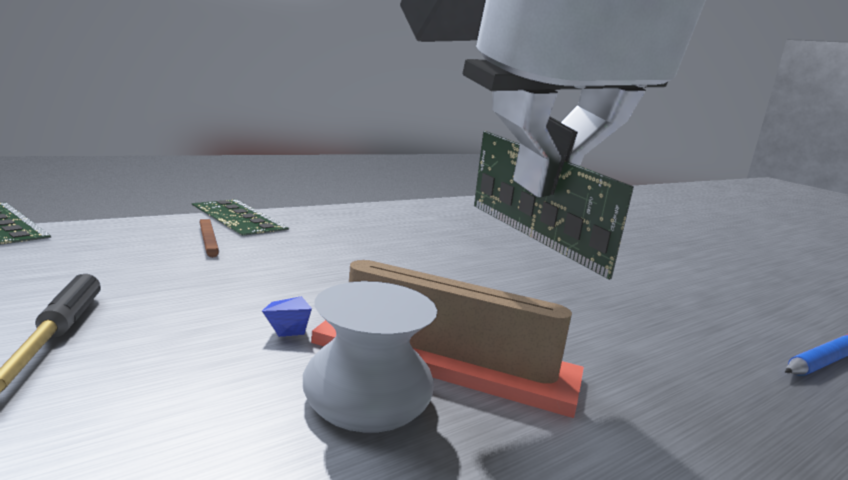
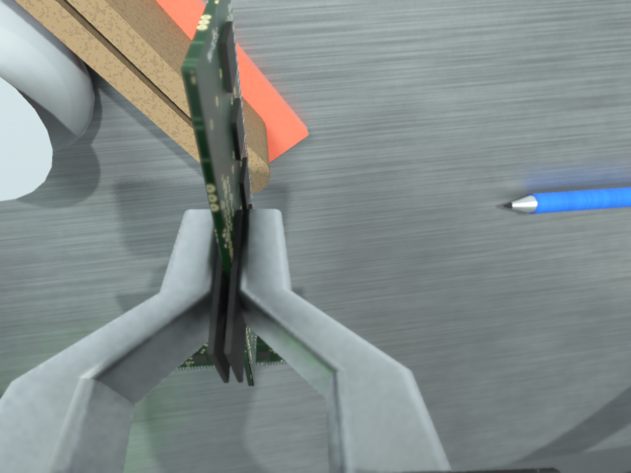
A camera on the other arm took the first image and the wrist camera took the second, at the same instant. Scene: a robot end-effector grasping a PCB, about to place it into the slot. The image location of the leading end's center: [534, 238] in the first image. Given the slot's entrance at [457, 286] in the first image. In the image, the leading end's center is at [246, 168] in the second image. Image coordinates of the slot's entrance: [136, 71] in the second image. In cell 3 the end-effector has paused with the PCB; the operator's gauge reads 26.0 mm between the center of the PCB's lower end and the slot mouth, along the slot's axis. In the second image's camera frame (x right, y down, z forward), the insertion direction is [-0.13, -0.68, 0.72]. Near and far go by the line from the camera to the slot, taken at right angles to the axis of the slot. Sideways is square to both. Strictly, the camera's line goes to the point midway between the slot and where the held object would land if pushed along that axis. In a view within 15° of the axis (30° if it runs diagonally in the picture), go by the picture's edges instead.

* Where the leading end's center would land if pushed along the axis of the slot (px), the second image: [245, 120]

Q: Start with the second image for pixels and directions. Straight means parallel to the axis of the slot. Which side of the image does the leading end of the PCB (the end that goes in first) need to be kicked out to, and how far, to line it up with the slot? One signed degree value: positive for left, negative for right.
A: 3°

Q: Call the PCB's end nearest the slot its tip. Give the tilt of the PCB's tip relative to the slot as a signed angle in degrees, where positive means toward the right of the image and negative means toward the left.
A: +3°

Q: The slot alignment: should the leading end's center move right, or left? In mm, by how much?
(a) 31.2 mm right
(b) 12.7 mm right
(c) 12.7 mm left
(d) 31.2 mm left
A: d

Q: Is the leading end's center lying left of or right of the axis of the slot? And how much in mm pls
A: 31.2 mm right
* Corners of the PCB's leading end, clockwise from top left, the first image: [476, 207], [478, 207], [607, 277], [604, 278]

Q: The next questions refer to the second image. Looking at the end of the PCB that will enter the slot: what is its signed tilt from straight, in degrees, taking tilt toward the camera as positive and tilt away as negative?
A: 5°

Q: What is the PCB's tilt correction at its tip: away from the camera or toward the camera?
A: The tip needs 5° away from the camera.

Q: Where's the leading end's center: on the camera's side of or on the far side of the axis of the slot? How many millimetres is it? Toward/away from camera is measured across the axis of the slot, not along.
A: 4.9 mm to the far side

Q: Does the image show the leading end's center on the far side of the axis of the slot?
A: Yes
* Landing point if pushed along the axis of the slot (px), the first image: [524, 291]
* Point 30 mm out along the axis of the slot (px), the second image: [110, 125]

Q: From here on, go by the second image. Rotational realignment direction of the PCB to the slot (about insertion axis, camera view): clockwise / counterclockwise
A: counterclockwise

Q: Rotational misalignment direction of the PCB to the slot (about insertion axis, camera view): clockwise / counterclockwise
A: clockwise
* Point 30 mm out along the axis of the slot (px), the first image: [466, 223]
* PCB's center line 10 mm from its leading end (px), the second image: [243, 193]
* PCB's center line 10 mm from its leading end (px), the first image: [537, 217]

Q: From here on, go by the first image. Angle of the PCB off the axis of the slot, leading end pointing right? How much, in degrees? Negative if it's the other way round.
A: +1
